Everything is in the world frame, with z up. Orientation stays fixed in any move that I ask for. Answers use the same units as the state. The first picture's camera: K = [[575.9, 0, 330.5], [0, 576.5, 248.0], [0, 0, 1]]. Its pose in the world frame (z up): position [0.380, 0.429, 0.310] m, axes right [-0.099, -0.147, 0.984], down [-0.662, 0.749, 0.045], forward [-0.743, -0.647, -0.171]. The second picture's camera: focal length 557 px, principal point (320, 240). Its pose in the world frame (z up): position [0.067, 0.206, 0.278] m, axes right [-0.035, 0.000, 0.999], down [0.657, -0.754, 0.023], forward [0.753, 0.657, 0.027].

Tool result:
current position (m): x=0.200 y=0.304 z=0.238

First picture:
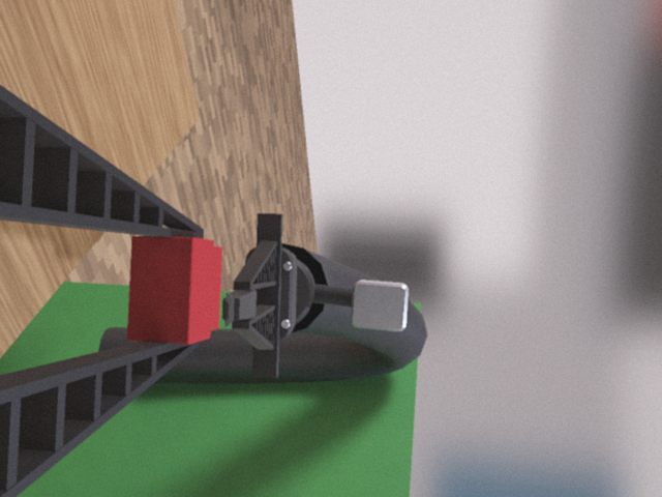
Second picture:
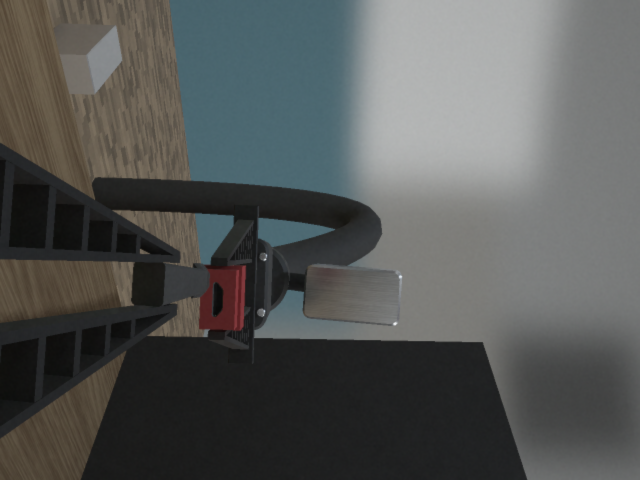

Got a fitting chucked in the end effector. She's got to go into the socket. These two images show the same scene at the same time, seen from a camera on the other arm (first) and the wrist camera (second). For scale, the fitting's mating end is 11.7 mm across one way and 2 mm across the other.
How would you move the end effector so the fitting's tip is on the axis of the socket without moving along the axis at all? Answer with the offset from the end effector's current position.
x=0.006 y=-0.007 z=0.000
